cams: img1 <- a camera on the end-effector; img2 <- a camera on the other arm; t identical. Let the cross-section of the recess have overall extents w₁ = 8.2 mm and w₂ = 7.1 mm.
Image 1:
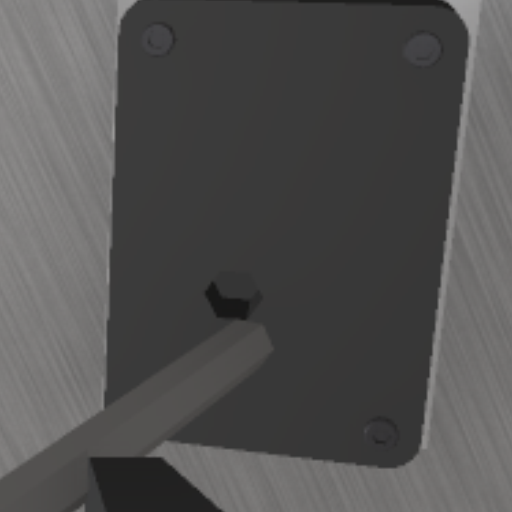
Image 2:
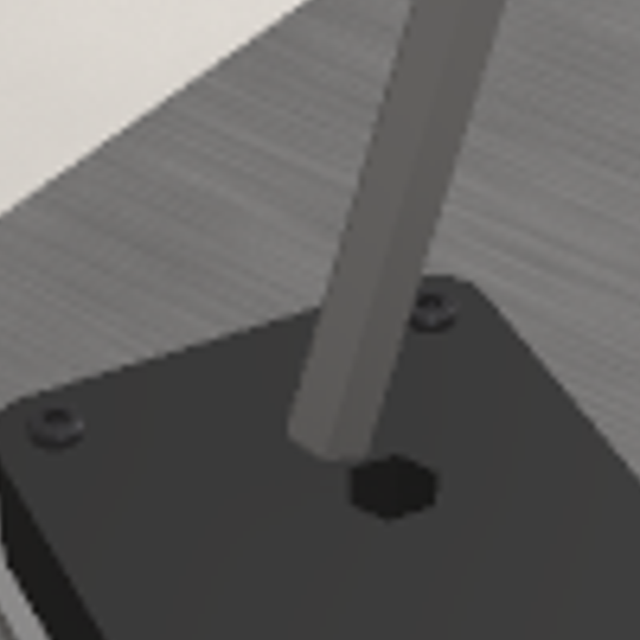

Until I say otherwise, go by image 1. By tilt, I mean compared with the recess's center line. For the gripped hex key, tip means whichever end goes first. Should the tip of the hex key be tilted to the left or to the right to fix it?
The tip should be tilted to the left.
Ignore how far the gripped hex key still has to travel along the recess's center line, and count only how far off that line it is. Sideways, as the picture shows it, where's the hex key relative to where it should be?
Too far right
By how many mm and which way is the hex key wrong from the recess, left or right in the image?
3.4 mm right
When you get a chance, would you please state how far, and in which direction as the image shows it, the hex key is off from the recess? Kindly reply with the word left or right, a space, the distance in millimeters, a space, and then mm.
right 3.4 mm
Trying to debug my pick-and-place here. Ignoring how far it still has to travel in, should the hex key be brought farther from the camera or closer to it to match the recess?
Closer
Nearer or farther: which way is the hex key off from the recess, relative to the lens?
Farther
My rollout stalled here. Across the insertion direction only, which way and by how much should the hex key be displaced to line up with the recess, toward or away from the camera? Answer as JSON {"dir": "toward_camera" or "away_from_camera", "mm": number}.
{"dir": "toward_camera", "mm": 6.1}
